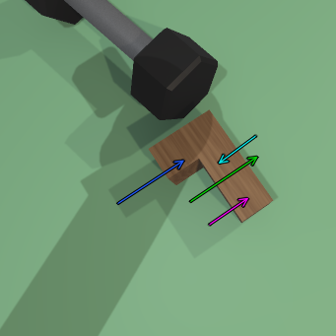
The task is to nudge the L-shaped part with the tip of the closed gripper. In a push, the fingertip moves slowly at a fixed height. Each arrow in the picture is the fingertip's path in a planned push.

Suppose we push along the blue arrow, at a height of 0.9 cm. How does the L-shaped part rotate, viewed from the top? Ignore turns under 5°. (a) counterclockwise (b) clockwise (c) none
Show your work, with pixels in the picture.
The push goes from (118, 203) to (183, 160).
In the picture, it goes mostly right.
The center of mass is at (214, 166).
The push's line passes above the center of mass.
Pushing right, above the center of mass, turns it clockwise.
Answer: b
